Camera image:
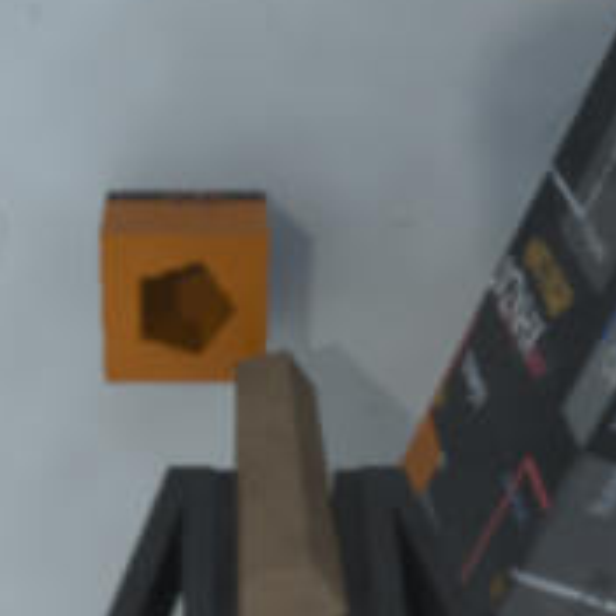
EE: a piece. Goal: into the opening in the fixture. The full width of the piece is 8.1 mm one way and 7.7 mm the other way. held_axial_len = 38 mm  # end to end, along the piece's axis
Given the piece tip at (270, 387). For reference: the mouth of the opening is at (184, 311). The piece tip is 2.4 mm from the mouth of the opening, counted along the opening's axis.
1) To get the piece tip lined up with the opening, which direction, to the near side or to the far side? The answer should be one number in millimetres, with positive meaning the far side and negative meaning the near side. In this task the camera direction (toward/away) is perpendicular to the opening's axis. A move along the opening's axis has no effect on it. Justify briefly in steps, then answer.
Tip at (270, 387), opening at (184, 311)
Gap along the axis ≈ 2.4 mm
Pushed straight in, it lands at (269, 376)
Its miss has a component of 67.6 px to the far side
Scale that way ≈ 9.69 px/mm
Offset = 67.6 / 9.69 = 7.0 mm
Final answer: -7.0
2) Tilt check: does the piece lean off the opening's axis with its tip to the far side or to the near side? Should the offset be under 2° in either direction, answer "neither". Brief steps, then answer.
If it were straight, the piece would be seen about 26° from end-on
It's seen about 25° from end-on
Its rear end leans 26 - 25 = 1° to the near side, so its tip points to the far side
Final answer: neither
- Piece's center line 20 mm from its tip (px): (279, 488)
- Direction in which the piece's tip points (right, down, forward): [0.00, -0.49, 0.87]
